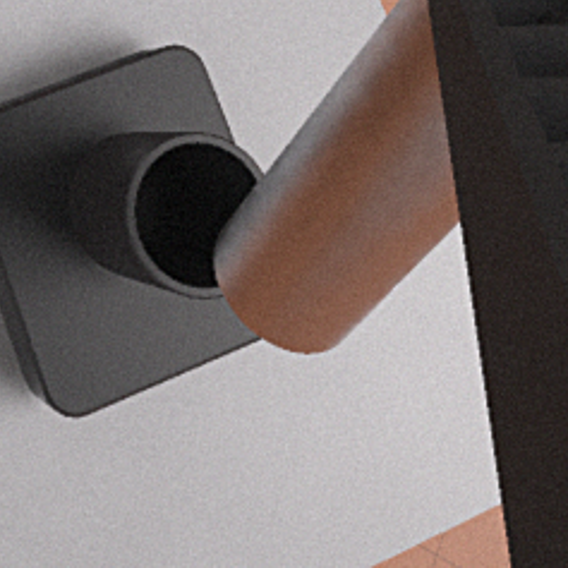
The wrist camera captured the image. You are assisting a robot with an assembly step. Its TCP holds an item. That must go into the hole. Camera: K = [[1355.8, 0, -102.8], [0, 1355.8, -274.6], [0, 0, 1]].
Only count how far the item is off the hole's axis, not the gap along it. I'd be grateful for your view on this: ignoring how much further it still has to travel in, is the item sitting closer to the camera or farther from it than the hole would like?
farther
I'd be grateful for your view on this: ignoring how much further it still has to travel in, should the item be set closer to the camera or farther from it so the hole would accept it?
closer
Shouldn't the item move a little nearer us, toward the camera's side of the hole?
Yes
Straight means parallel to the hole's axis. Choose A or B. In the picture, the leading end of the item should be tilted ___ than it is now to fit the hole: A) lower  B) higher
B
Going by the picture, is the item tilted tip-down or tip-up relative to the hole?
tip-down
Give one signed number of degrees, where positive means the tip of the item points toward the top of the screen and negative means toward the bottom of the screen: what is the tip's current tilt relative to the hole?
-32
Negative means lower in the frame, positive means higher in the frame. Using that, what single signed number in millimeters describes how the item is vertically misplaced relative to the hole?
-7.2 mm
